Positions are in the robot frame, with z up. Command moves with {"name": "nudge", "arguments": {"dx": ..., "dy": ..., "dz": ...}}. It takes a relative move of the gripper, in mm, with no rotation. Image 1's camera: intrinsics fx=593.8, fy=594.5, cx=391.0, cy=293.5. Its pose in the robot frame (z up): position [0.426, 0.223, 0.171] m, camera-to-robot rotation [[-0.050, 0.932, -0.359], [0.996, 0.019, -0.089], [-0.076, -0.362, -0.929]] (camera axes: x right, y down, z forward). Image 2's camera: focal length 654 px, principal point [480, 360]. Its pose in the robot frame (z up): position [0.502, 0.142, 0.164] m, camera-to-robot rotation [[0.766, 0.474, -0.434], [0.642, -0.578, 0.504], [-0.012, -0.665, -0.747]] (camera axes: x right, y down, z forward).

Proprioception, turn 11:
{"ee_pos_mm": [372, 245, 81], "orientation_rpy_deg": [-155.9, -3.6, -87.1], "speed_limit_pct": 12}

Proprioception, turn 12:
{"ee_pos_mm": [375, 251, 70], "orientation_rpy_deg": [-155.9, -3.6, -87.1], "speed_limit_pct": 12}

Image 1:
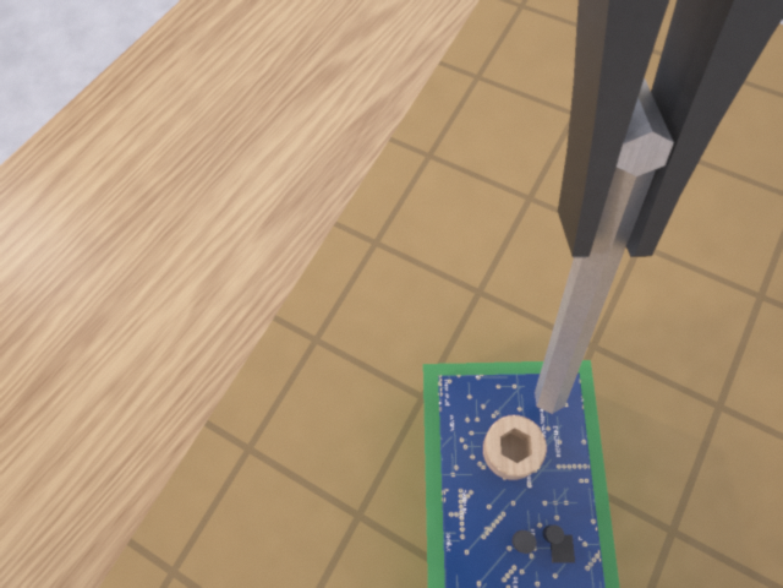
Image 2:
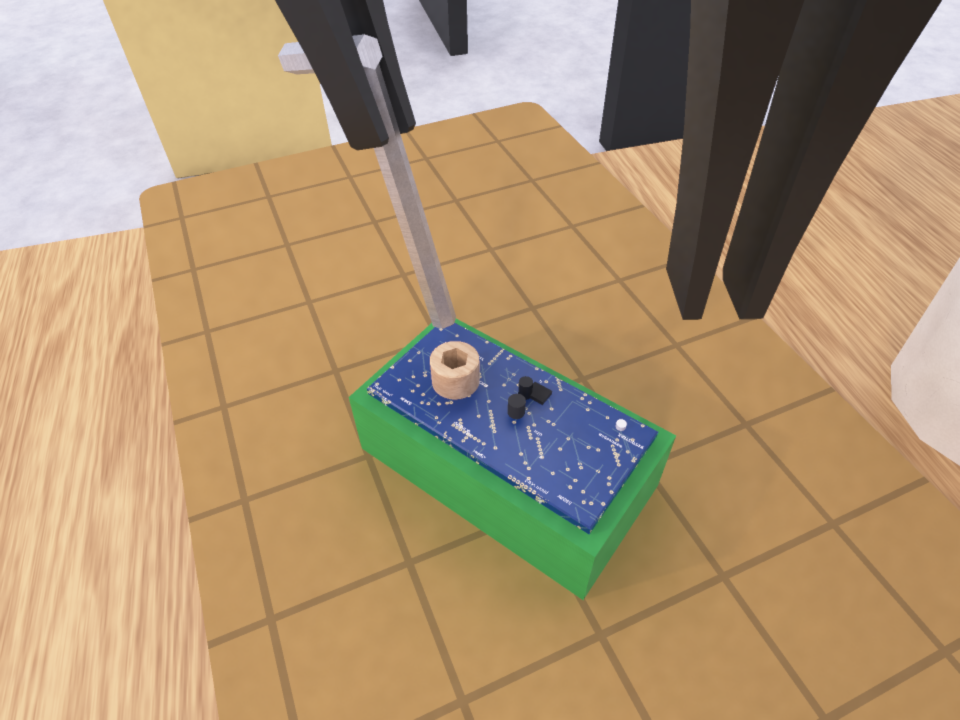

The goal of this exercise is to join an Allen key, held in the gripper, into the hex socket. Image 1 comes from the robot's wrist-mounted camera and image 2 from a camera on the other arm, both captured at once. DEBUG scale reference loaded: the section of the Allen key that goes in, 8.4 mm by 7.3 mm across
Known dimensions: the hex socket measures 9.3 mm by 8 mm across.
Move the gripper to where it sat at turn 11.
{"name": "nudge", "arguments": {"dx": -3, "dy": -6, "dz": 11}}

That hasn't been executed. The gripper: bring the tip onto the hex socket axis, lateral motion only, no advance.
{"name": "nudge", "arguments": {"dx": 12, "dy": -9, "dz": 0}}

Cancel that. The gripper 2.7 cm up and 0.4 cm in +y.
{"name": "nudge", "arguments": {"dx": 0, "dy": 4, "dz": 27}}
